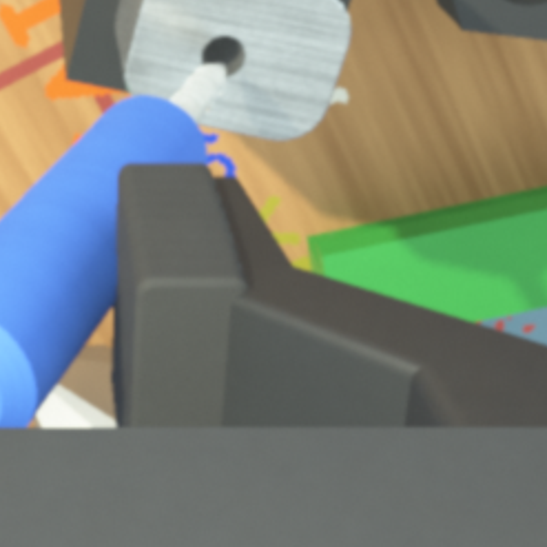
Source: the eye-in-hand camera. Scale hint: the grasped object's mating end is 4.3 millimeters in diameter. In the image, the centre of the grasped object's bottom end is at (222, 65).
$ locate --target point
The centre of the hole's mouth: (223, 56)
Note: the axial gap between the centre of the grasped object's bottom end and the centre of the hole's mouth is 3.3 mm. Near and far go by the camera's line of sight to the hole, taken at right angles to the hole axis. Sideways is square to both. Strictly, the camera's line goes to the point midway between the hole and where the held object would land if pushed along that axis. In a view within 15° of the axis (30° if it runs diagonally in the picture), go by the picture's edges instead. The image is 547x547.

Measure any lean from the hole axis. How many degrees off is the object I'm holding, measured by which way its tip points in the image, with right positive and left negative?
20°
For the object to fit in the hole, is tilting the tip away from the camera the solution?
No
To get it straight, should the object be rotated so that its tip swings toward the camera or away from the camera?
Toward the camera
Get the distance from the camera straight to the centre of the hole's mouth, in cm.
18.4 cm
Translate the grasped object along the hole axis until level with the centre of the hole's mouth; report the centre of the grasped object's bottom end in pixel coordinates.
(219, 57)
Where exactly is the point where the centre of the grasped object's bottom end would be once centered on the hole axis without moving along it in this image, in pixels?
(226, 64)
